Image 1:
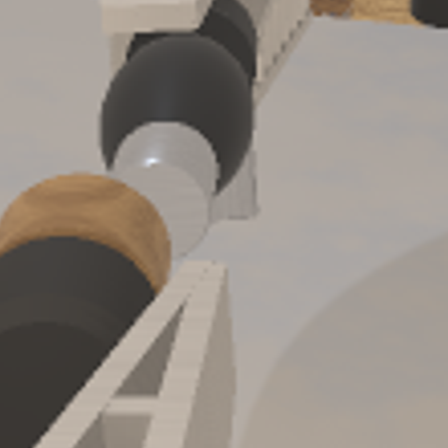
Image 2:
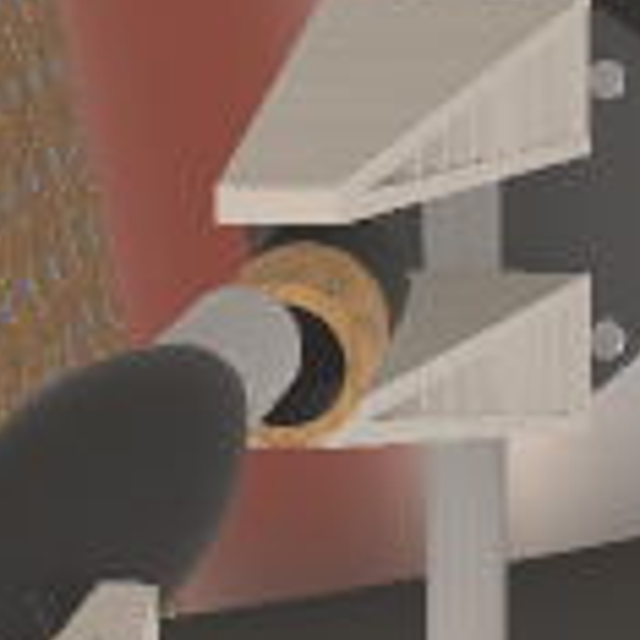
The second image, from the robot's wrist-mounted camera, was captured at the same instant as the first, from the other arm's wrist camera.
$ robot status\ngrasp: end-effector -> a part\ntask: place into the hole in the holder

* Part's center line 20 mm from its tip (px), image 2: [157, 436]
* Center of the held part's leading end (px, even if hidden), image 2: [243, 343]
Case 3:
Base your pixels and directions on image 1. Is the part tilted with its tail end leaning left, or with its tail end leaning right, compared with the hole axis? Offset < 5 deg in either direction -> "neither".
neither
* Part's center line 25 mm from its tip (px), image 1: [174, 136]
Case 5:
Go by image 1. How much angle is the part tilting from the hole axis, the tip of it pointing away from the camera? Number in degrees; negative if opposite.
-4.3
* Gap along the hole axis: 9.4 mm
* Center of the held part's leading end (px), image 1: [155, 213]
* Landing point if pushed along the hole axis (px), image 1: [147, 257]
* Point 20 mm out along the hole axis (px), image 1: [106, 165]
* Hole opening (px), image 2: [281, 365]
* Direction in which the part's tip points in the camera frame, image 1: [0.19, 0.24, -0.95]
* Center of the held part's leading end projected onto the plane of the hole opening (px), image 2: [269, 305]
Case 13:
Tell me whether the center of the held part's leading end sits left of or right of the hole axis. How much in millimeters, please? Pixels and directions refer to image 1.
Right, 4.9 mm
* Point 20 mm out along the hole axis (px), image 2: [225, 455]
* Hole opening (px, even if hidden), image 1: [82, 254]
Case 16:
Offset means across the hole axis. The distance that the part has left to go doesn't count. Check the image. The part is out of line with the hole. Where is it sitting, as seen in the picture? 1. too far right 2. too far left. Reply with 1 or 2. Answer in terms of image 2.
2
